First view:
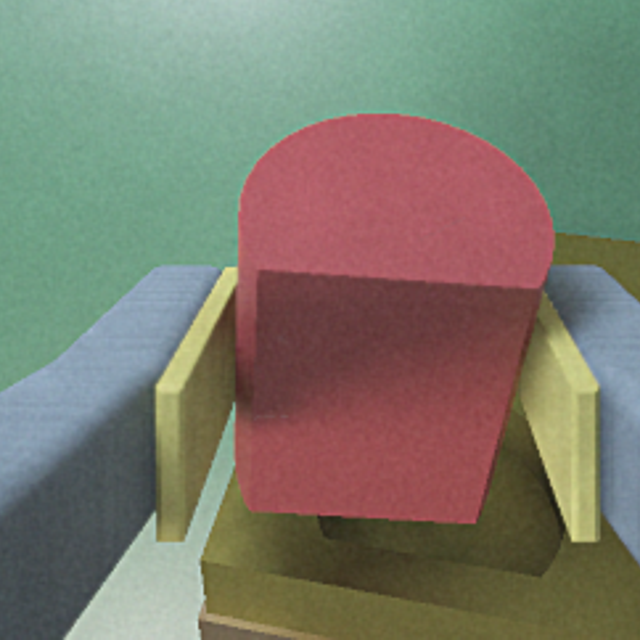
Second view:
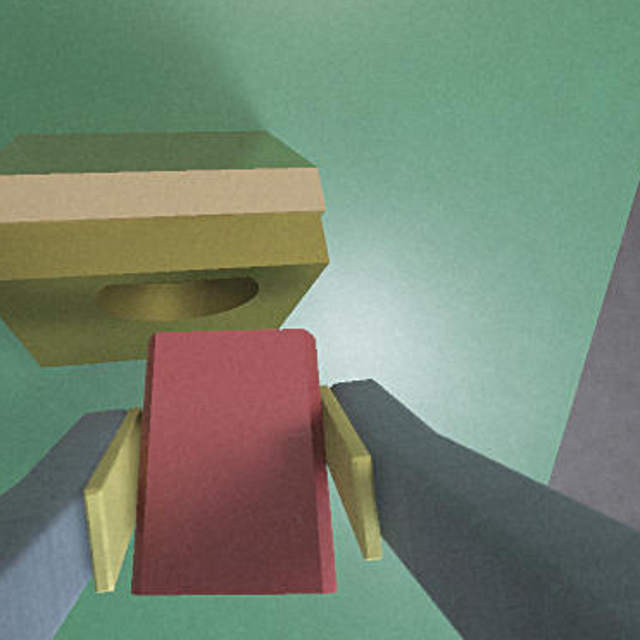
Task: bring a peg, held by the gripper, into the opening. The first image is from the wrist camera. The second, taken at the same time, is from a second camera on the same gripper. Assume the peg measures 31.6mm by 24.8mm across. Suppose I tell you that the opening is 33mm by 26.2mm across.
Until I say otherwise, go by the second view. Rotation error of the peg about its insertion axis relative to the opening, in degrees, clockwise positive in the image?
-11
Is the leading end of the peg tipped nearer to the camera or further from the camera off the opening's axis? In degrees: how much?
Further, 5 degrees
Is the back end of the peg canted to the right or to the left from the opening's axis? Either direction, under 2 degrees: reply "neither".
Left
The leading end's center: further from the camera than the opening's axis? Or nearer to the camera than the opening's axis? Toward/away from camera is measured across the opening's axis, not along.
Nearer
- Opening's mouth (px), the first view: (440,485)
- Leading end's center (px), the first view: (364,443)
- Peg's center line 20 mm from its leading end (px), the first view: (379,334)
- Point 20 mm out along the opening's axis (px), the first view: (444,374)
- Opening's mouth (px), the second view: (178,297)
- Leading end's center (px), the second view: (232,346)
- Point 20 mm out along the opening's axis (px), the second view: (185,399)
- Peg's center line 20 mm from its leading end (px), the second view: (233,461)
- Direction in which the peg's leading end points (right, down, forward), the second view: [-0.01, -0.87, 0.50]
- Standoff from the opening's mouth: 12 mm
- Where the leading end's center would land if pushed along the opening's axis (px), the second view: (225,286)
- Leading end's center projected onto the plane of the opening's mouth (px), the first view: (365,508)
